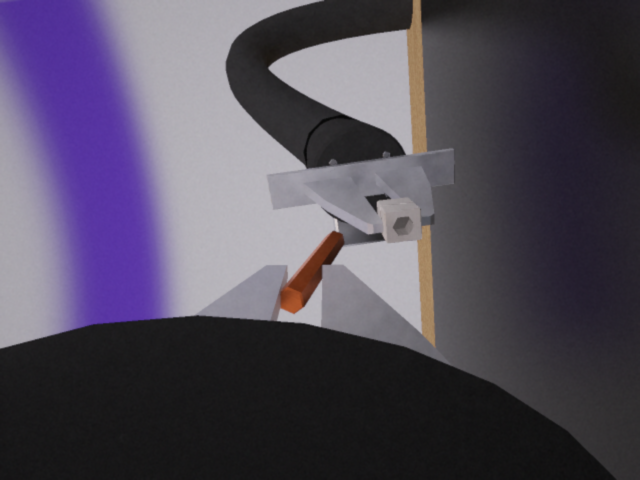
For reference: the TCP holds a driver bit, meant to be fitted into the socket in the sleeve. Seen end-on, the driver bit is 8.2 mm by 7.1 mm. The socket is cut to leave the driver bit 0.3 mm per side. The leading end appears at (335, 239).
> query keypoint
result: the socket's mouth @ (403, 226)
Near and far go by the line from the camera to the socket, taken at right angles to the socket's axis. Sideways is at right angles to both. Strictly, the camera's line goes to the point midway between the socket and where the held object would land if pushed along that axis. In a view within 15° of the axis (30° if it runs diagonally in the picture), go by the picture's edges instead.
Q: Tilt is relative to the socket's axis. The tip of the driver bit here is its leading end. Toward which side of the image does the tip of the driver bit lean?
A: Right
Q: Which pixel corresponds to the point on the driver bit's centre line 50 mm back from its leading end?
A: (296, 293)
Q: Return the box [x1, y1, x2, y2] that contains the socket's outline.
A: [393, 216, 413, 235]
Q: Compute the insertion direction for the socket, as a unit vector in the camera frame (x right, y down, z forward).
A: [0.00, -0.32, 0.95]
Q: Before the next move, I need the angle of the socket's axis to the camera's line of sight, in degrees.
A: 19°
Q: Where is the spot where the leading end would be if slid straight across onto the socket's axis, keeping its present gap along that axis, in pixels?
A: (405, 228)
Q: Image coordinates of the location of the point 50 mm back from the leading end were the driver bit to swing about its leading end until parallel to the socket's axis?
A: (340, 293)
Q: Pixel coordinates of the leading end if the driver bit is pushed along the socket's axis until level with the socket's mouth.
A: (335, 237)
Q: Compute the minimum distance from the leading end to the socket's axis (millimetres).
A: 28.0 mm
